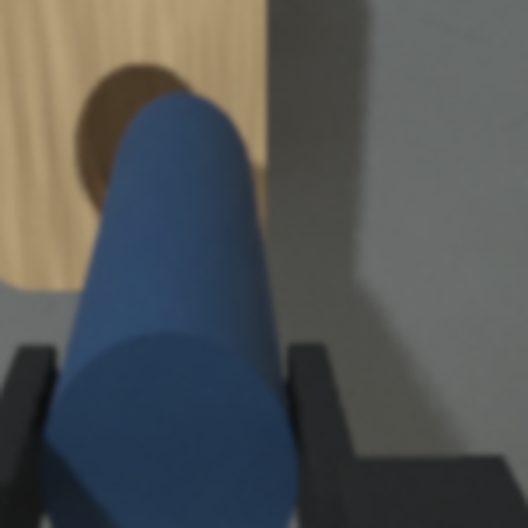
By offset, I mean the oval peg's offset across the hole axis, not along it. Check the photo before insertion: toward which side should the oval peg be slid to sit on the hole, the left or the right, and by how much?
The left, 8 mm
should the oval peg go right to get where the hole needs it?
no
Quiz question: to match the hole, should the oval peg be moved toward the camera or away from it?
Away from it
